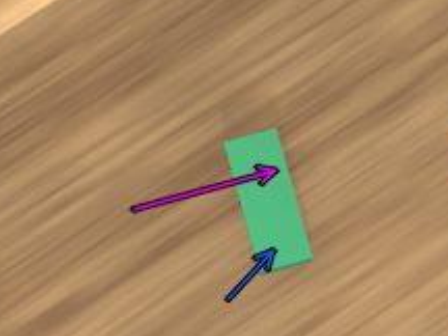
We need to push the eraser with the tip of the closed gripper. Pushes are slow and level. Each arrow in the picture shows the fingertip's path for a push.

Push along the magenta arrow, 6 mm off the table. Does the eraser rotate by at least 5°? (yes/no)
yes
